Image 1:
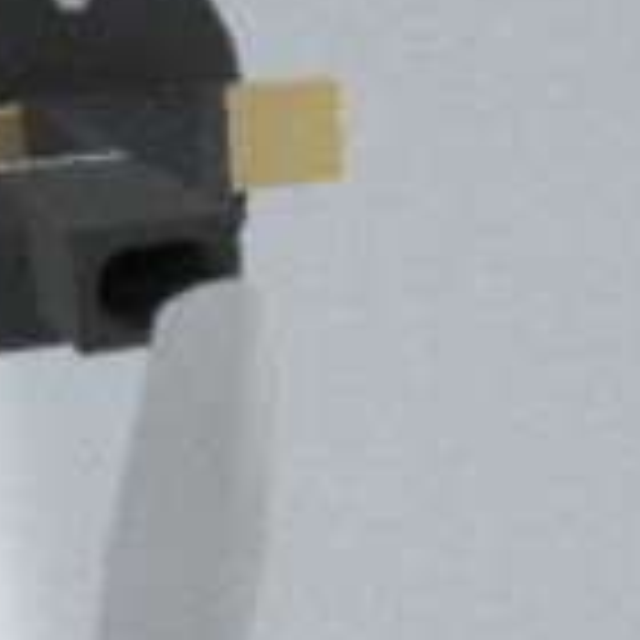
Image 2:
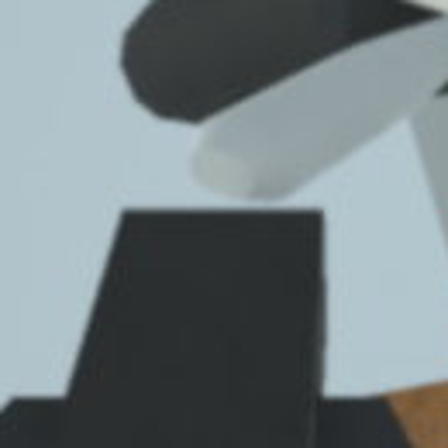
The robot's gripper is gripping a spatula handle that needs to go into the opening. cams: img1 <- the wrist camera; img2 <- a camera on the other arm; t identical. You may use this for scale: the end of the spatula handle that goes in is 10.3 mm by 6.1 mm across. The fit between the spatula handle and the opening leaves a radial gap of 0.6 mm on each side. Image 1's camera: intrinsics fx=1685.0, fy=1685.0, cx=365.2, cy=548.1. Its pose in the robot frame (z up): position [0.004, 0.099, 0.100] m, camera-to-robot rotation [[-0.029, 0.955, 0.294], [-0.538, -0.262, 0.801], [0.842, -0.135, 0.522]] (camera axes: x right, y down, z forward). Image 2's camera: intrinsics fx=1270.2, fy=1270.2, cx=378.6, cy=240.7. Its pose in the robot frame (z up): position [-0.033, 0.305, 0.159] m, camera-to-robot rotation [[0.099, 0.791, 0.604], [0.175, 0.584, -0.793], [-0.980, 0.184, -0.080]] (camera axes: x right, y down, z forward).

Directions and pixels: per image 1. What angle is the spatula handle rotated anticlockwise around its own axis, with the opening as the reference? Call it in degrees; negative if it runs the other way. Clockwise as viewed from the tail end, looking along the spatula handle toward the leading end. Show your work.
Across its leading end, its midline runs from [187, 310] to [263, 296]
Matched to the opening, that would run from [186, 303] to [264, 303]
So it's rolled about 11° anticlockwise
Answer: 11

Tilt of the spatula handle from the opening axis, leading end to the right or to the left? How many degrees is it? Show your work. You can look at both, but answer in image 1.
Leading end at [225, 303]
30 mm back along its center line: [193, 512]
If it were straight, that would be at [374, 402]
The difference has a component of 168.4 px to the left
At about 14.98 px/mm, that's 168.4 / 14.98 = 11.2 mm
Its tail end leans asin(11.2 / 30) = 22° that way, so its leading end points to the right
Answer: Right, 22 deg

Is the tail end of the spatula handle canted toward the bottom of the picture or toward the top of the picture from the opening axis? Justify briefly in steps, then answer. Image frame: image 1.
Leading end at [225, 303]
30 mm back along its center line: [193, 512]
If it were straight, that would be at [374, 402]
The difference has a component of 102.6 px toward the bottom of the picture
At about 15.05 px/mm, that's 102.6 / 15.05 = 6.8 mm
Its tail end leans asin(6.8 / 30) = 13° that way, so its leading end points toward the top of the picture
Answer: Down

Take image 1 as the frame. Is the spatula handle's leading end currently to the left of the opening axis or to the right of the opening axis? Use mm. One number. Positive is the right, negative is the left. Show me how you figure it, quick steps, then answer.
Leading end at [225, 303], opening at [161, 284]
Gap along the axis ≈ 12.1 mm
Pushed straight in, it lands at [180, 273]
Its miss has a component of 19.6 px to the right
Scale that way ≈ 11.47 px/mm
Offset = 19.6 / 11.47 = 1.7 mm
Answer: 1.7

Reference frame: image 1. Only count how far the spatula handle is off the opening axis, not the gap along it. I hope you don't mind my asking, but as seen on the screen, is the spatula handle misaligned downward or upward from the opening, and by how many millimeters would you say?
Upward, 0.8 mm

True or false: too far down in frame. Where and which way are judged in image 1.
False
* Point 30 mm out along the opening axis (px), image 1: [283, 371]
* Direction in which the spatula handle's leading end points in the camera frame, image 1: [0.00, -0.56, 0.83]
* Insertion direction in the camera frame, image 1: [-0.38, -0.33, 0.86]
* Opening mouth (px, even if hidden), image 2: [228, 264]
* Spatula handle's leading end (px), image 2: [221, 173]
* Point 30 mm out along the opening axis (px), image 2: [259, 82]
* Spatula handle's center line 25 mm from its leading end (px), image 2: [344, 102]
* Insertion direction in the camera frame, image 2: [0.00, 0.56, -0.83]
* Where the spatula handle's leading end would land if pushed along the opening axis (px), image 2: [204, 256]

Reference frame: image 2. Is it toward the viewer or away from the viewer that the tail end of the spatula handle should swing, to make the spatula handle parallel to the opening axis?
Toward

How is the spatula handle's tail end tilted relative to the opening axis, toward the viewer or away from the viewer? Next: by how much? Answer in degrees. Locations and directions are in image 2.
Away, 8 deg

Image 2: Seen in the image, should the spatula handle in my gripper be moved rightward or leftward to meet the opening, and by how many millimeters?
Rightward, 1.9 mm

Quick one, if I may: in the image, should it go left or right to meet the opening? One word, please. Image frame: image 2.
right
